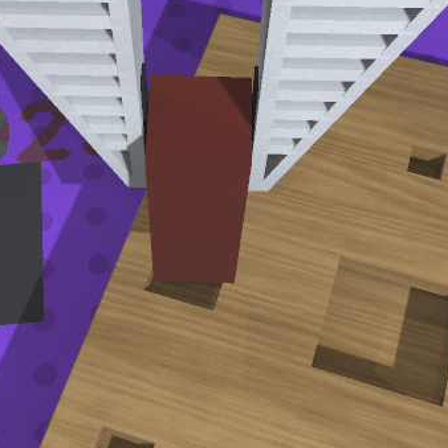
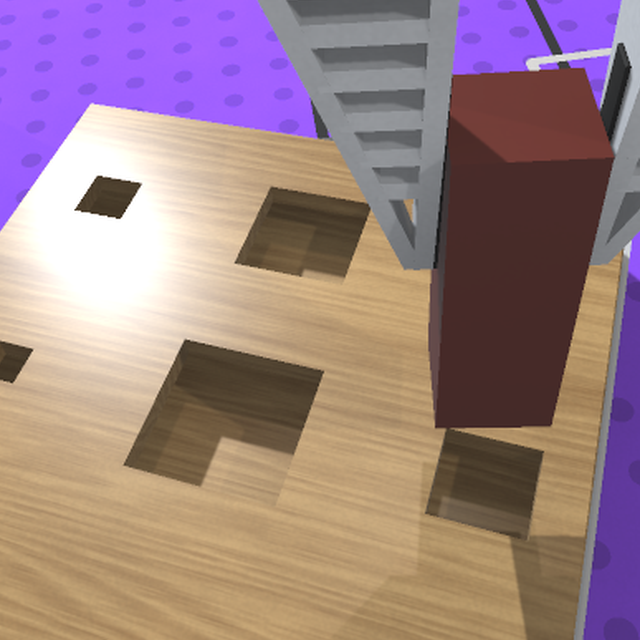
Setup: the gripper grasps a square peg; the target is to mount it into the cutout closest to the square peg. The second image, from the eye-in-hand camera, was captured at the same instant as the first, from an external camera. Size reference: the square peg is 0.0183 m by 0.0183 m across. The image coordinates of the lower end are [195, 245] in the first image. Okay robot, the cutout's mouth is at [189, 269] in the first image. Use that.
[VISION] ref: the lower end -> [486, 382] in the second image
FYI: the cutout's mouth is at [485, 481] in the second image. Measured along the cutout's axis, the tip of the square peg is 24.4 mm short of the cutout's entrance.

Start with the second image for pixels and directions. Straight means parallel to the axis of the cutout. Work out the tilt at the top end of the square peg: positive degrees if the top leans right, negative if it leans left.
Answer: -2°

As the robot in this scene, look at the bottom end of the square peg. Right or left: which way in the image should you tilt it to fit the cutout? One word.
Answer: left

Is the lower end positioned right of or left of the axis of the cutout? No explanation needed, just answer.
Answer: Left

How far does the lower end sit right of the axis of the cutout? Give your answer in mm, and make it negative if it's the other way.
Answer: -3.0

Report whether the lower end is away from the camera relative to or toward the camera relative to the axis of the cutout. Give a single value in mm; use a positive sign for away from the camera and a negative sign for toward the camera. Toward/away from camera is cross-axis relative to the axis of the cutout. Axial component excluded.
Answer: 5.4

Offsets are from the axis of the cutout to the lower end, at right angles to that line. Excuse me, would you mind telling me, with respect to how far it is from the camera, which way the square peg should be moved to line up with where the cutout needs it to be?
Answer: Nearer the camera
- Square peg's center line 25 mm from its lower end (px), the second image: [499, 278]
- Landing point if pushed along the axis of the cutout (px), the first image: [194, 290]
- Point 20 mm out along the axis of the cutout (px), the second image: [497, 426]

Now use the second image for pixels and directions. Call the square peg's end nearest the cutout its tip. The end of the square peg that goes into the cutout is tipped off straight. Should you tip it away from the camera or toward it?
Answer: away

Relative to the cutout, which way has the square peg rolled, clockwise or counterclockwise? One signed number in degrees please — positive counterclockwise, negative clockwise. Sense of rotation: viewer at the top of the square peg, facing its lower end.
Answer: 16
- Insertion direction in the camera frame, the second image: [0.09, 0.62, 0.78]
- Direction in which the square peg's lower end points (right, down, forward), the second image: [0.10, 0.67, 0.74]
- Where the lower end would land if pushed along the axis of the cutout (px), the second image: [474, 452]
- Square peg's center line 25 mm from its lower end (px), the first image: [196, 194]
